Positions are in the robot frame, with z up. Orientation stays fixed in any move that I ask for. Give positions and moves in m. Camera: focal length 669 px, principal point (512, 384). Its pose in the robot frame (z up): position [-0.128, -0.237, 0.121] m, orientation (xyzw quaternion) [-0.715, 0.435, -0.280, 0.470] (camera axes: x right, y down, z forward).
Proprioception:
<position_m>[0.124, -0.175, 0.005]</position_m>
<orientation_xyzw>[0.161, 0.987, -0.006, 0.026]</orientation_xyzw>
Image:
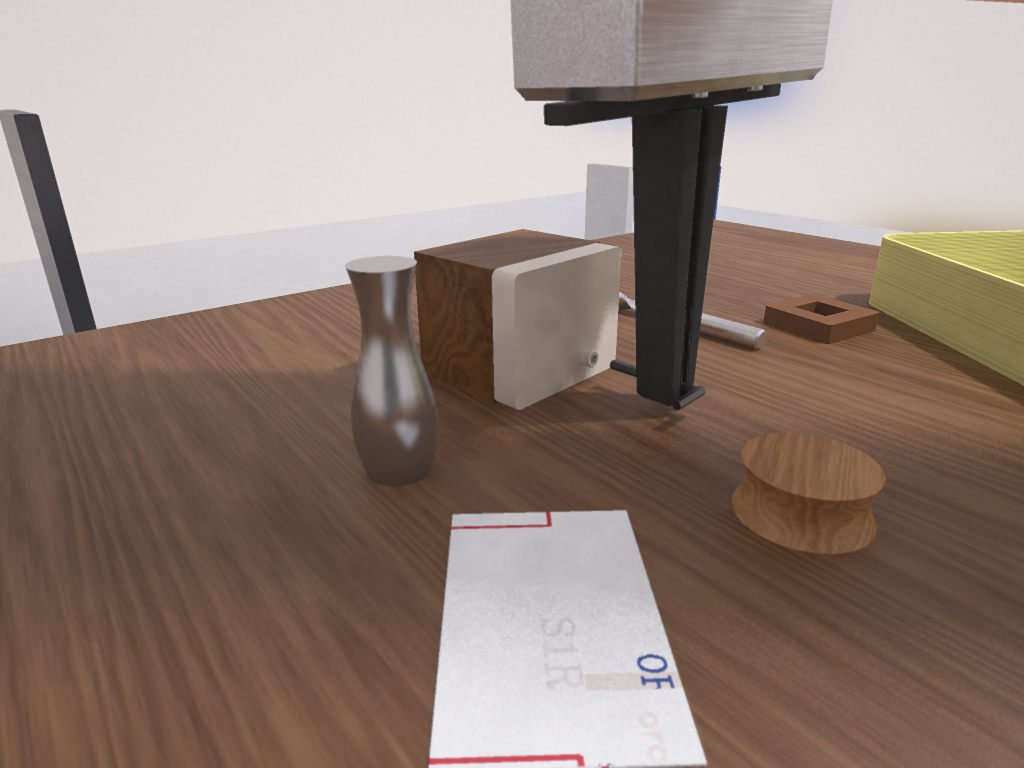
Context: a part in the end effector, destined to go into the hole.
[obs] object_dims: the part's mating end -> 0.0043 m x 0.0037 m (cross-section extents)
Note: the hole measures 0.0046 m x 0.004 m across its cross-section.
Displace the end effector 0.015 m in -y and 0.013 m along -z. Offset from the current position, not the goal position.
[0.000, -0.015, -0.013]
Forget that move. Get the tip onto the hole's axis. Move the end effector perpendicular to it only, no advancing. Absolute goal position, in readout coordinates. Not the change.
[0.123, -0.175, 0.005]
